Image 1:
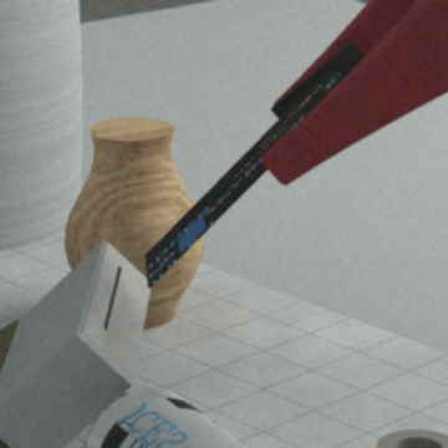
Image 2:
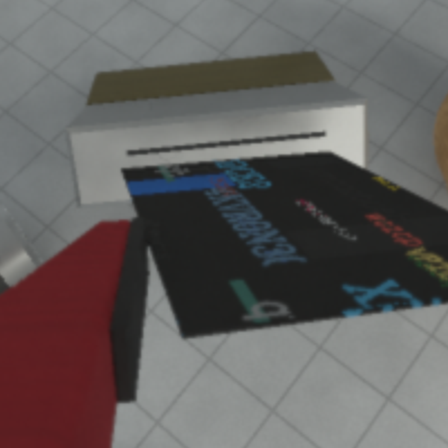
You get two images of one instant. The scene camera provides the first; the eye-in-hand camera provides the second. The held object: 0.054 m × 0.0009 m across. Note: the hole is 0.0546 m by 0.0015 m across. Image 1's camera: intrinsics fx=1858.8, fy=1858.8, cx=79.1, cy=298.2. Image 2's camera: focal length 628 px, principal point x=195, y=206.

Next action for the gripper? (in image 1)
Swing the held object's tail end 2° down in the image and 10° toward the camera, pivoting on its tip. Twist it 3° counterclockwise, as seen from its tail end. Move the held object 1.5 mm up in the image. Then push it straight in.
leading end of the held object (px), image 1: x=146, y=271
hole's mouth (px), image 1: x=113, y=296
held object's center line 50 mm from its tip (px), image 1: x=258, y=158
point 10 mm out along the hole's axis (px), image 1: x=134, y=276
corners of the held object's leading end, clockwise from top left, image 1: x=144, y=256, x=146, y=257, x=149, y=288, x=147, y=286
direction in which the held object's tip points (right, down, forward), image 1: [-0.69, 0.70, 0.16]
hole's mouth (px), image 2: x=225, y=143
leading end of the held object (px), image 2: x=228, y=160
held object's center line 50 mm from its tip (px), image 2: x=296, y=220
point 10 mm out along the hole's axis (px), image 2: x=228, y=151
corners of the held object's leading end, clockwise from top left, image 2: x=126, y=167, x=323, y=151, x=323, y=154, x=126, y=171
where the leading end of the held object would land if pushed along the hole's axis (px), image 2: x=224, y=148
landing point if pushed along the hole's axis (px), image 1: x=116, y=300
